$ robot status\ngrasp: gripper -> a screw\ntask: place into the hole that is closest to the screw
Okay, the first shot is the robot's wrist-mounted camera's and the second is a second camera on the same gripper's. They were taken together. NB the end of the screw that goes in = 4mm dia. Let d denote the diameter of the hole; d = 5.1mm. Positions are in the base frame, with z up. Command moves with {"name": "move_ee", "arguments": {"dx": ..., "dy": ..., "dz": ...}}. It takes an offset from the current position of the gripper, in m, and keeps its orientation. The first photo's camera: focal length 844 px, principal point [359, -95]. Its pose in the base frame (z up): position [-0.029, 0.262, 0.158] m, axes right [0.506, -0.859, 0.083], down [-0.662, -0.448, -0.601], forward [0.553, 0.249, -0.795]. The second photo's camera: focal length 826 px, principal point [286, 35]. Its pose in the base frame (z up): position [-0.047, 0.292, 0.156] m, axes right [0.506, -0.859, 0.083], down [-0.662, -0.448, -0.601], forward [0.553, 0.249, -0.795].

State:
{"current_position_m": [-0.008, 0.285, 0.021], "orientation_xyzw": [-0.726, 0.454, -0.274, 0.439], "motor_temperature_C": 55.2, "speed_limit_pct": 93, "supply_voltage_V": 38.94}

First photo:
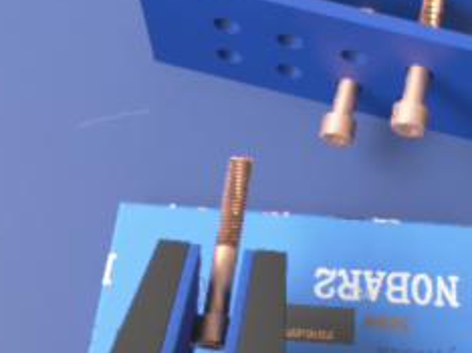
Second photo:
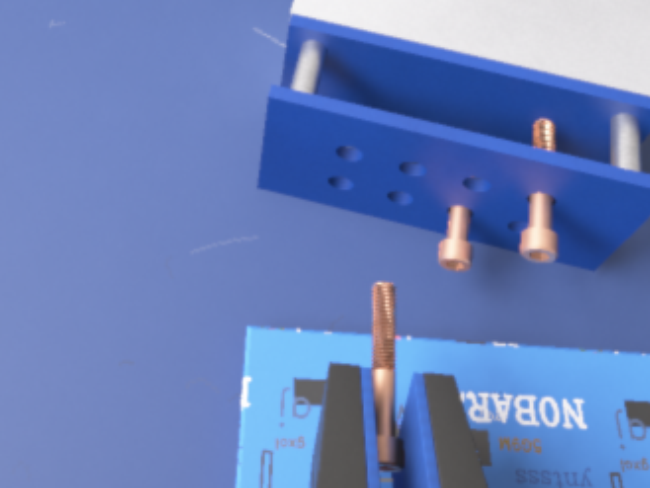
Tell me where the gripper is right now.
[-0.008, 0.285, 0.021]
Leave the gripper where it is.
{"name": "move_ee", "arguments": {"dx": 0.000, "dy": 0.000, "dz": 0.000}}
